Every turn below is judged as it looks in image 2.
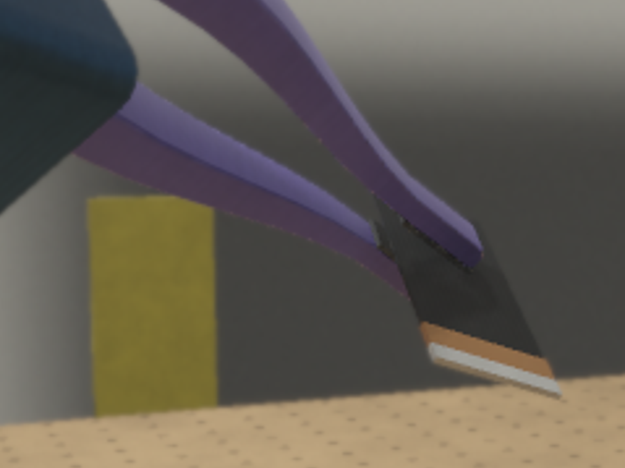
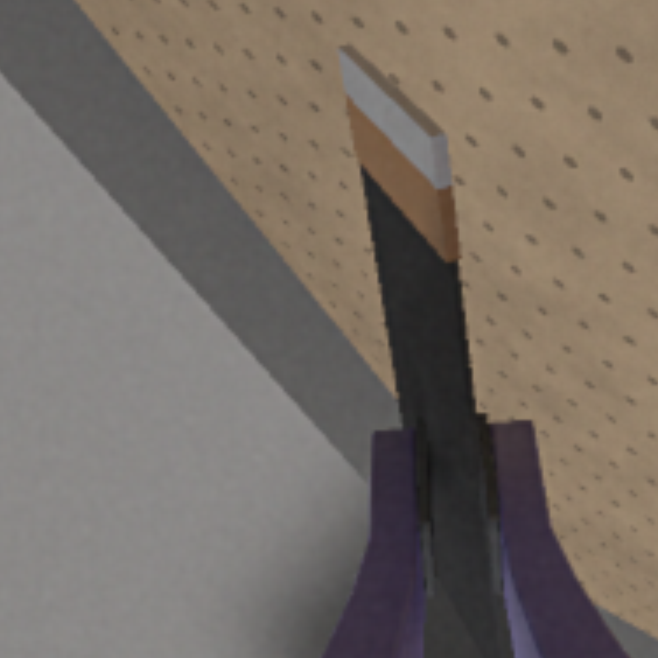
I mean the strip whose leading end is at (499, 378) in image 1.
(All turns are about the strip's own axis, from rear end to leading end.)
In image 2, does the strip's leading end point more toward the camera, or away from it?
toward

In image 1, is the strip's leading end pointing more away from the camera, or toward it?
toward

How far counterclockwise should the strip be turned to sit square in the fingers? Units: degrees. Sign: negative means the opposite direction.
-19

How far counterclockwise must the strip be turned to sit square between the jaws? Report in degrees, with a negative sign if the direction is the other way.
-19
